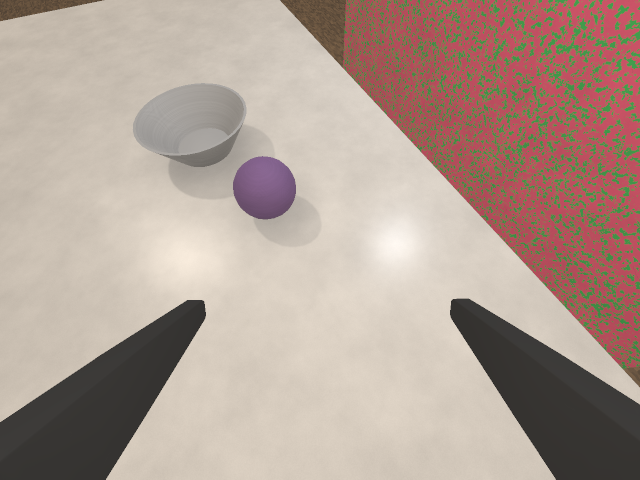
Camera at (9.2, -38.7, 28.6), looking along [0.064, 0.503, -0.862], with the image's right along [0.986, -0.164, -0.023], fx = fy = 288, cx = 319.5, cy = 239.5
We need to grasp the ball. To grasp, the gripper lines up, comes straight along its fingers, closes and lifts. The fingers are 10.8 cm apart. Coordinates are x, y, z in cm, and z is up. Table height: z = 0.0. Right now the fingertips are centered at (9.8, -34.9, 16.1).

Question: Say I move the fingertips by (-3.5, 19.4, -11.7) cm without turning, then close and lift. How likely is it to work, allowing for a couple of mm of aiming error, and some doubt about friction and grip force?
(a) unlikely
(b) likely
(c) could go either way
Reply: b
